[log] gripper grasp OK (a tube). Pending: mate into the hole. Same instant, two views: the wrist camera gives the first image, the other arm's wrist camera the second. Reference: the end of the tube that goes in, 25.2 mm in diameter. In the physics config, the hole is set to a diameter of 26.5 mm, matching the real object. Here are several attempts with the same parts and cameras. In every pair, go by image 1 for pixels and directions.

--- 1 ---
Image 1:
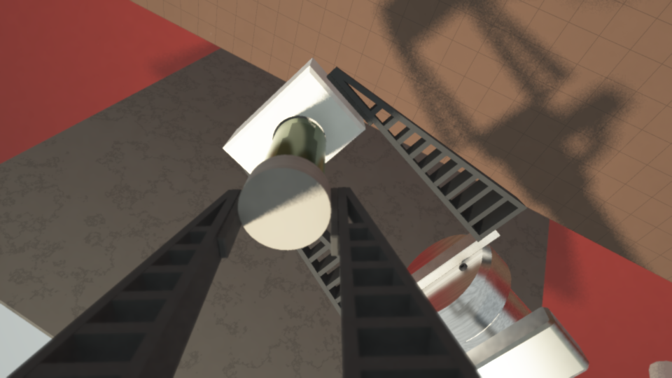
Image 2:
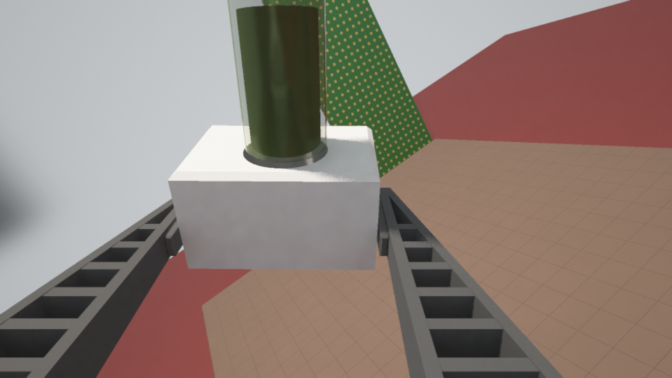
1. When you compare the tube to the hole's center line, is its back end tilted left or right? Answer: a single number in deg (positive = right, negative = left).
0.0
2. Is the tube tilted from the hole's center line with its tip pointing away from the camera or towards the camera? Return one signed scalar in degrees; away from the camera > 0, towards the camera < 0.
0.0
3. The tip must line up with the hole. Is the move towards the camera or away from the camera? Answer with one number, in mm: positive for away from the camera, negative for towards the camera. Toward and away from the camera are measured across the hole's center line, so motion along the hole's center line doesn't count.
0.1
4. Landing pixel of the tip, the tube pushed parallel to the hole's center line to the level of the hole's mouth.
(300, 142)

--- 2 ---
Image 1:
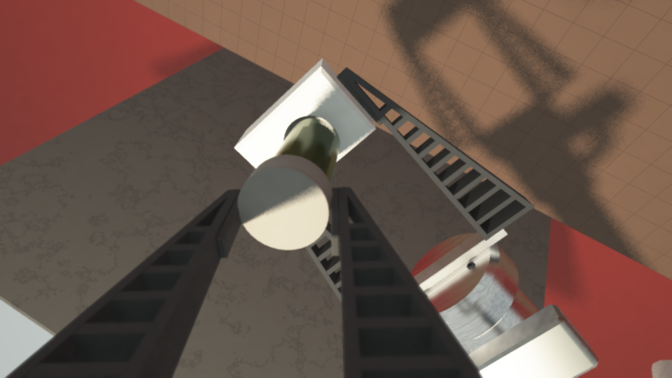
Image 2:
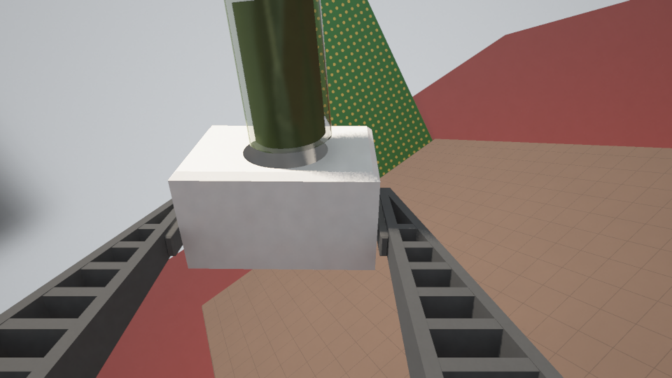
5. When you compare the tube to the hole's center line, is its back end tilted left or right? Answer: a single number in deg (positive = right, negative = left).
-6.1
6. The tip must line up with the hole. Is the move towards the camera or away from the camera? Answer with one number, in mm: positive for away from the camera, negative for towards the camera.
0.9
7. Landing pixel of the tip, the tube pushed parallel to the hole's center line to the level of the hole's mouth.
(315, 140)

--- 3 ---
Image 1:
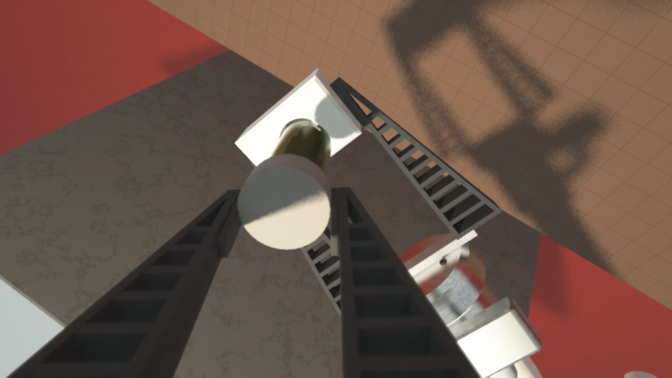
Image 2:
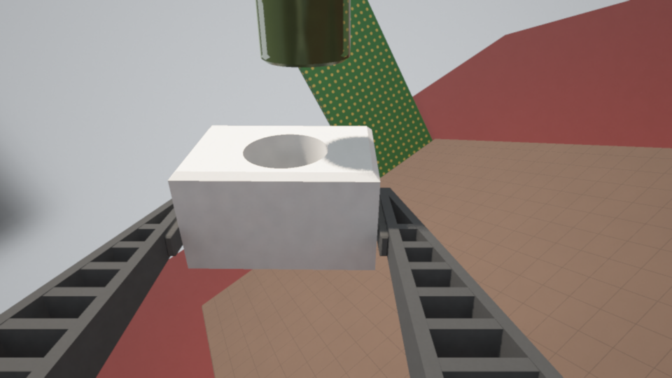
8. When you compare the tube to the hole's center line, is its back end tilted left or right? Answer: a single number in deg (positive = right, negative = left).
-1.4
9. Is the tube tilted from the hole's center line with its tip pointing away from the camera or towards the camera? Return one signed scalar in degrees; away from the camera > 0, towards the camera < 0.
0.4
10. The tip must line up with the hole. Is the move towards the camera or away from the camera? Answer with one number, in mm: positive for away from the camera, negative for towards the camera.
7.1
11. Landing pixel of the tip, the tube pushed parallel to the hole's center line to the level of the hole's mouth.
(310, 130)

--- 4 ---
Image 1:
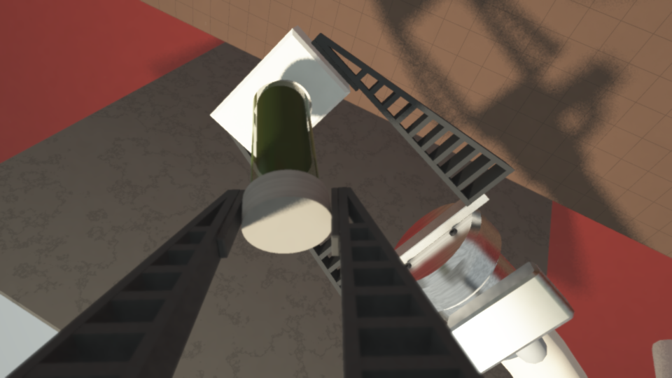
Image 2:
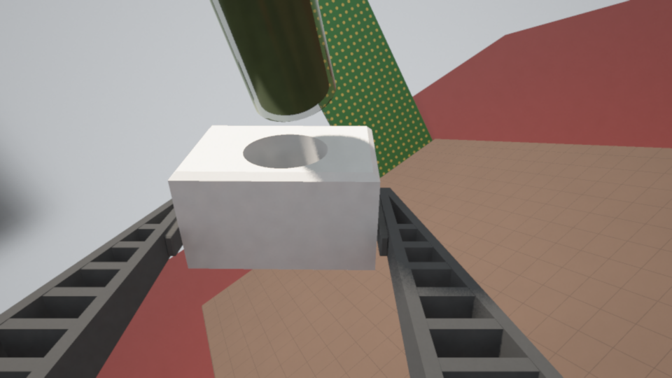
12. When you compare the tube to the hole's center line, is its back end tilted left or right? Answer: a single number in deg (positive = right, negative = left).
6.8
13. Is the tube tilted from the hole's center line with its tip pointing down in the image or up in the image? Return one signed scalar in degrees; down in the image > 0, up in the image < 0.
-21.9
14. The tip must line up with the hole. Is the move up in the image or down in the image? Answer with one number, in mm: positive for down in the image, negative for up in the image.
5.0
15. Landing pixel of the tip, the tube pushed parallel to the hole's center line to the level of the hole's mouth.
(284, 96)

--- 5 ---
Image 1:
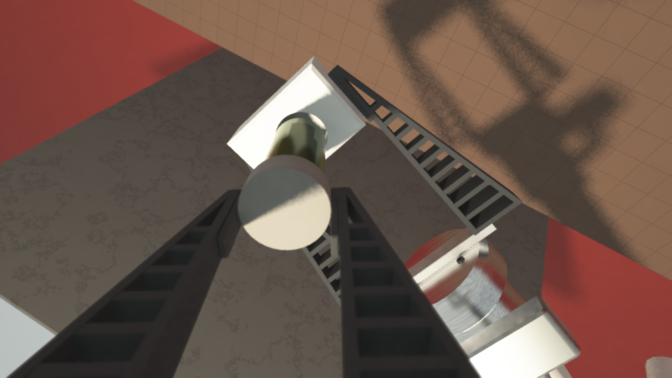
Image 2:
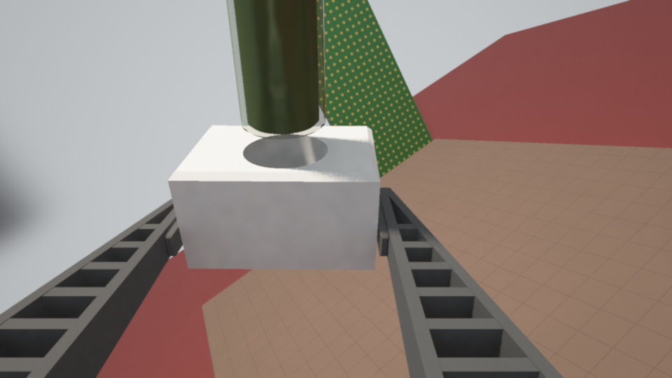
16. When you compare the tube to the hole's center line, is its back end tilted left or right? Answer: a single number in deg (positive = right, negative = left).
0.0
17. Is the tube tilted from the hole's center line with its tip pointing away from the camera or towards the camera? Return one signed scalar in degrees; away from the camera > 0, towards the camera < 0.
0.0
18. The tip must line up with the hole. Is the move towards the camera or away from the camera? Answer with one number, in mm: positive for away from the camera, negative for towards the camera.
0.0
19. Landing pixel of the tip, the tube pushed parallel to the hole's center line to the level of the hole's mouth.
(301, 137)
